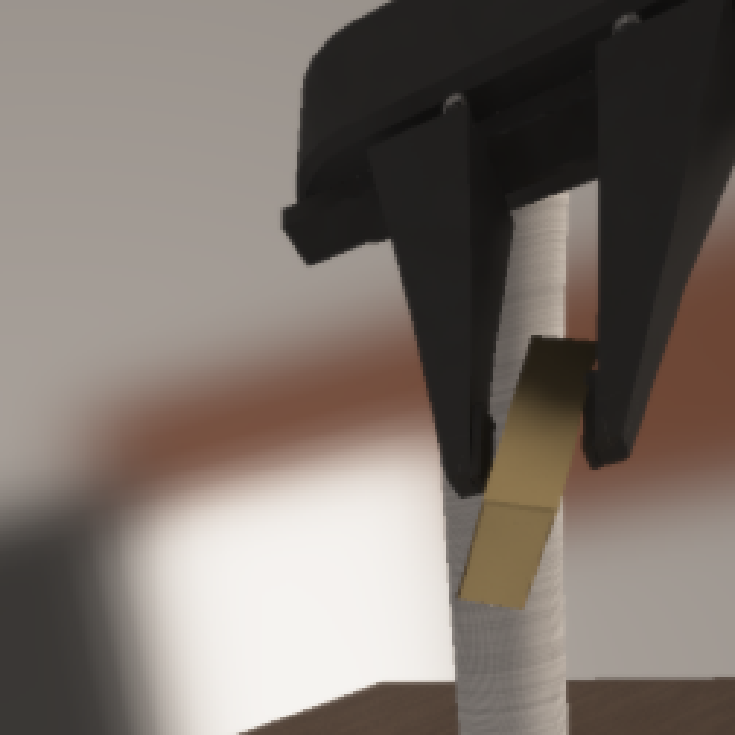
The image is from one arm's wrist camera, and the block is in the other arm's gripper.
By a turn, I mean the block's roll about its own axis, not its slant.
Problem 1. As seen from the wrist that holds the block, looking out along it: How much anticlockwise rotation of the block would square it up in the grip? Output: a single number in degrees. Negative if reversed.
-24.9
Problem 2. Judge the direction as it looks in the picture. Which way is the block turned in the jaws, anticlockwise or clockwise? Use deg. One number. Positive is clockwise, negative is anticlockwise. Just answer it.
24.9
